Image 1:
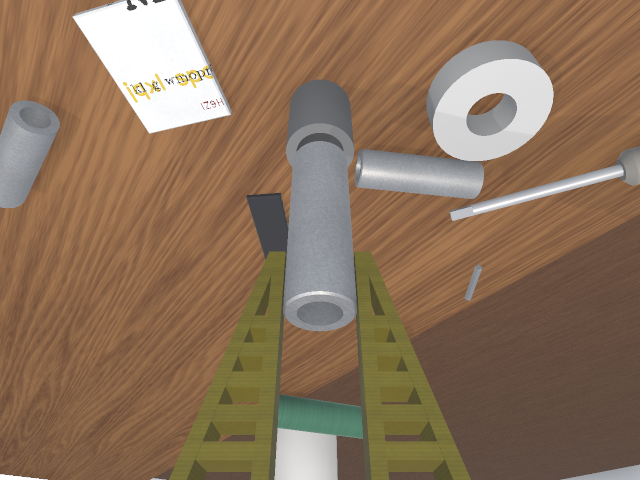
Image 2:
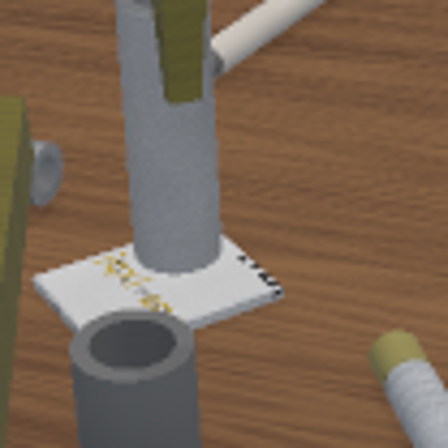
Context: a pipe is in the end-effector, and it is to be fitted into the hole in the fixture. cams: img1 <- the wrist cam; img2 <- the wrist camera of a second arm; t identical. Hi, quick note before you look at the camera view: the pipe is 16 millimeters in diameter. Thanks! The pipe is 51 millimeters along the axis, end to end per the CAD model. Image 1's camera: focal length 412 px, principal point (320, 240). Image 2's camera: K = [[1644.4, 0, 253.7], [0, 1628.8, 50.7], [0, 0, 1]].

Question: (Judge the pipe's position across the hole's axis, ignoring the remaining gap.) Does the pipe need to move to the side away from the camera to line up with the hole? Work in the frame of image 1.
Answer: Yes
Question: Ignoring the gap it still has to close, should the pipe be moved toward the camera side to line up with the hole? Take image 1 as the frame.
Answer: No
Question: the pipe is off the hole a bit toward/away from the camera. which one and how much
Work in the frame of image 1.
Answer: toward, 9.9 mm
